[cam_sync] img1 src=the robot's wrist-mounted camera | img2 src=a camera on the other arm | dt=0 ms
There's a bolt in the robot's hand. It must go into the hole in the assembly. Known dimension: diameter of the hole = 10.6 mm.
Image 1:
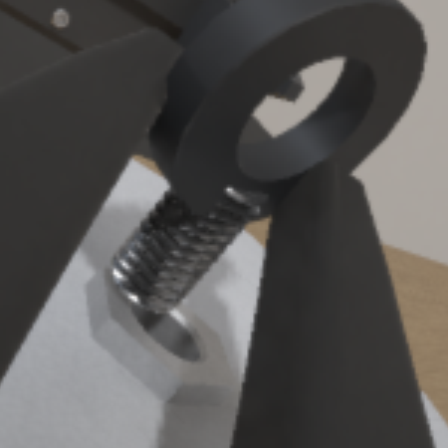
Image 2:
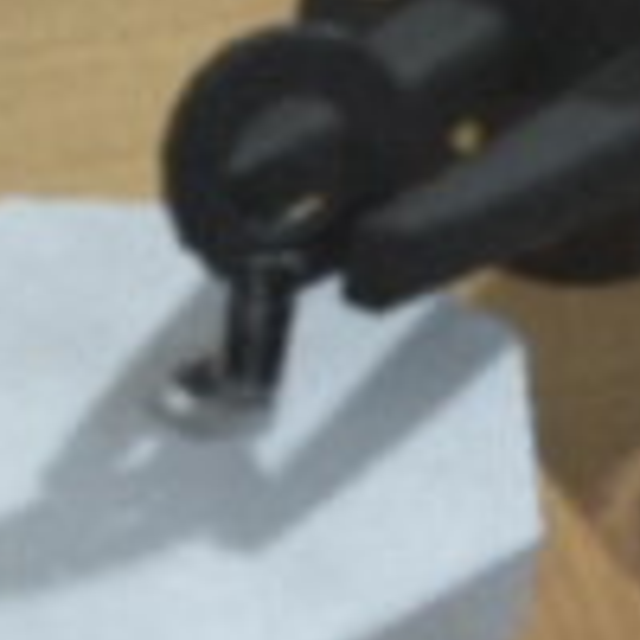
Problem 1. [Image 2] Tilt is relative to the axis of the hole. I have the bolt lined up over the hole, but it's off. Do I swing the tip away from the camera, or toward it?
Away from the camera.
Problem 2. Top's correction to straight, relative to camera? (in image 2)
7° toward the camera.
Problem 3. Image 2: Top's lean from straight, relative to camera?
7° away from the camera.
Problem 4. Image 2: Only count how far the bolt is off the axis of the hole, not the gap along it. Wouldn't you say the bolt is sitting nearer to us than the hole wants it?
Yes
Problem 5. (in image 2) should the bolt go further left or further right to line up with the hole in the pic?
further left
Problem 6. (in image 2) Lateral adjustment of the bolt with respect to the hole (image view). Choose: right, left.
Left
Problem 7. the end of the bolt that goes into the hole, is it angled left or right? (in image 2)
left
